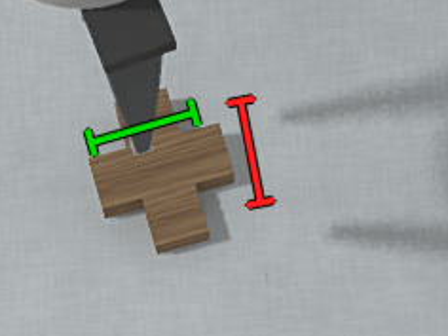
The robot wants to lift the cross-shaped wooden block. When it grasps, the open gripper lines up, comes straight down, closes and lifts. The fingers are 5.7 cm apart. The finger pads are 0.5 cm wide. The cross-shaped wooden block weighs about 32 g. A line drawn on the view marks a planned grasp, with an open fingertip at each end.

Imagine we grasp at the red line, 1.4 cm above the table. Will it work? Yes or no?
No
